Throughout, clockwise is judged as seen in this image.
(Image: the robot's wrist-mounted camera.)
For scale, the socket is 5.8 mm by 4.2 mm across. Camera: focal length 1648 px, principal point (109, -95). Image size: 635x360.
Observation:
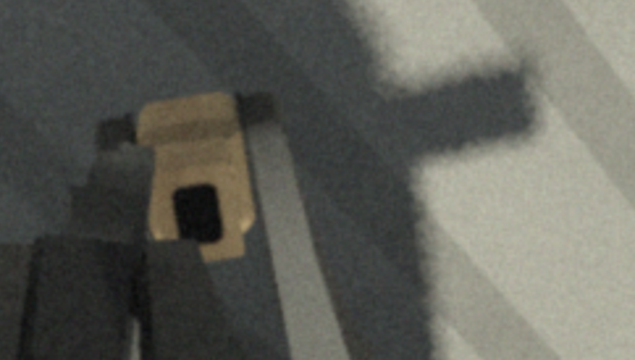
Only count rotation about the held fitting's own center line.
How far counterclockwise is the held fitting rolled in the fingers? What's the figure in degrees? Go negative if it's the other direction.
-8
